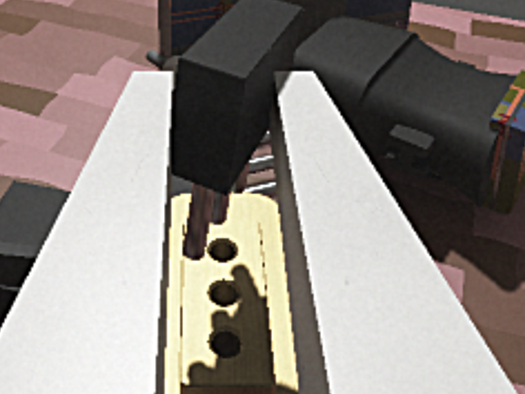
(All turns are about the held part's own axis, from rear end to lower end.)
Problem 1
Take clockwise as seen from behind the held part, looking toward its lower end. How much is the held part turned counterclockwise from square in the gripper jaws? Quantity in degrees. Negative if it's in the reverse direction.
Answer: -23
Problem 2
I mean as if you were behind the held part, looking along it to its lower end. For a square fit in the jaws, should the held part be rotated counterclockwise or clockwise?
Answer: Counterclockwise
